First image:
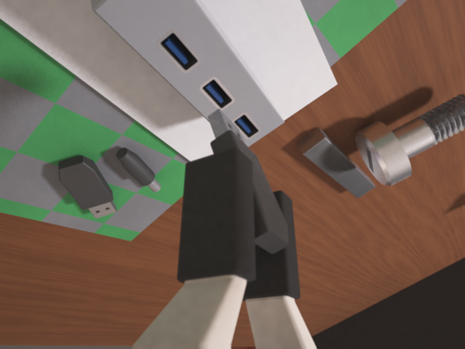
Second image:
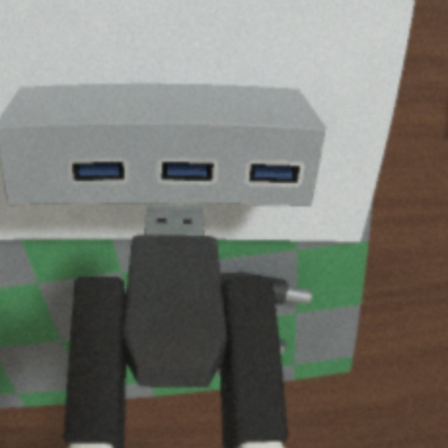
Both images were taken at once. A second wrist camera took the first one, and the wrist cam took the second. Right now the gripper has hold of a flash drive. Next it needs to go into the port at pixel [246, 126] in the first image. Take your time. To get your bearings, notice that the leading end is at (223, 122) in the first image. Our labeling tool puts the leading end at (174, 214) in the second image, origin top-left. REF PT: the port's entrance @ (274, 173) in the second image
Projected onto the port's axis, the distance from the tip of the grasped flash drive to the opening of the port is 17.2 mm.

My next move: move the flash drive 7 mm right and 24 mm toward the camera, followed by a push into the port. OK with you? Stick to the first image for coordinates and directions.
No. That move goes the wrong way. Move the flash drive 7 mm right and 24 mm away from the camera. Then push it straight in.
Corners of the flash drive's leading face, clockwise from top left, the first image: (207, 116), (219, 107), (238, 128), (227, 136)
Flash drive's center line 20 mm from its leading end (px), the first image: (241, 169)
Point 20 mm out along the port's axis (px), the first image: (265, 162)
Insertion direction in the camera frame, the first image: [-0.31, -0.73, 0.61]
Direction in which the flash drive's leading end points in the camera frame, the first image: [-0.27, -0.74, 0.62]
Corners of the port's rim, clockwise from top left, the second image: (250, 163), (300, 165), (297, 183), (248, 181)
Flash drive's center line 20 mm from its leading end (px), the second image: (174, 275)
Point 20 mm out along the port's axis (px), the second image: (291, 218)
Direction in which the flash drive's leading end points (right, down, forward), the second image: [0.03, -0.67, 0.74]
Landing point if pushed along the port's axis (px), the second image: (172, 176)
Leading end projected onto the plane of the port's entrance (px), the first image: (208, 90)
